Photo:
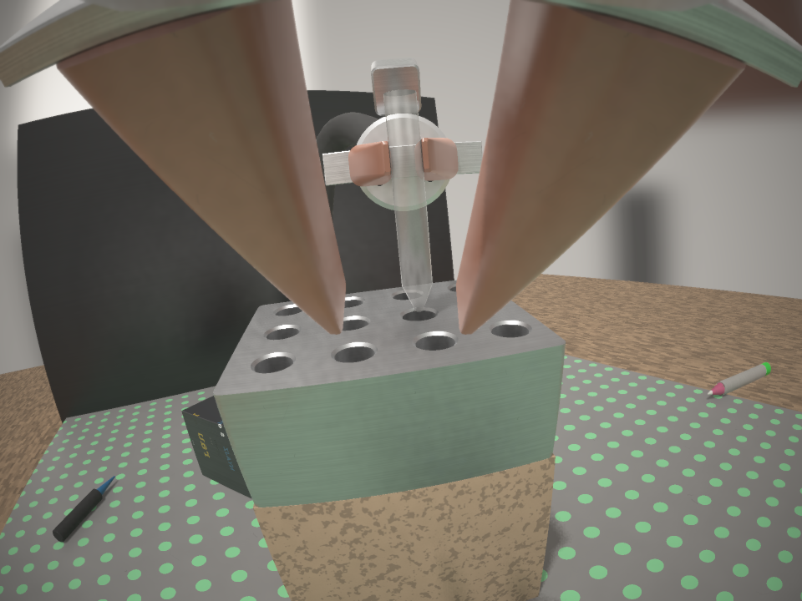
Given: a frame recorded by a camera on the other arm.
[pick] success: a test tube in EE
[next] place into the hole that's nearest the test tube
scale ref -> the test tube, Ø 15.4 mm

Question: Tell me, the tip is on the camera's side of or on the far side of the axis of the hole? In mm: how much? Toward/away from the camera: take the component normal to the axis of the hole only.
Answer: 0 mm
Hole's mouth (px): (419, 313)
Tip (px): (419, 310)
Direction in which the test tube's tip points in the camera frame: [0.09, 0.95, 0.31]
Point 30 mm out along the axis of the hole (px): (414, 256)
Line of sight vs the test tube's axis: 70°
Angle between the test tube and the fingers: 90°
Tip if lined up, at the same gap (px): (418, 310)
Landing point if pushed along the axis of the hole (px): (419, 313)
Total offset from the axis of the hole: 0 mm
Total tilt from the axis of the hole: 0°
